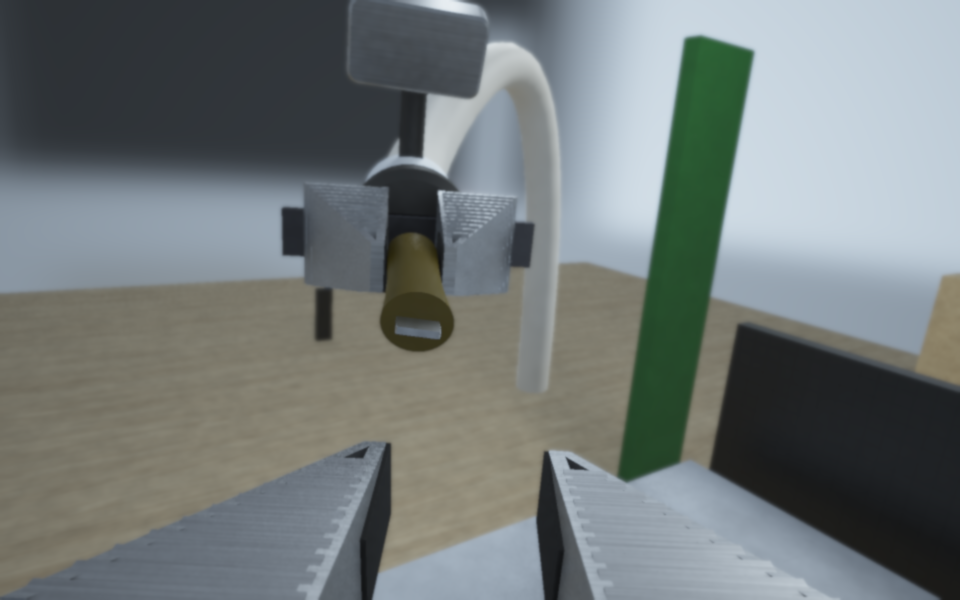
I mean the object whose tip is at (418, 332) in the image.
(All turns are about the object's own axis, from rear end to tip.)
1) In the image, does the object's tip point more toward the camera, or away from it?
Toward
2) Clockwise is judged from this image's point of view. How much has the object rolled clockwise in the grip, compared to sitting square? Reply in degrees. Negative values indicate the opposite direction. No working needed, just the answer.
6
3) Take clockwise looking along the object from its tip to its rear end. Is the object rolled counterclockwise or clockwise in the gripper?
Clockwise
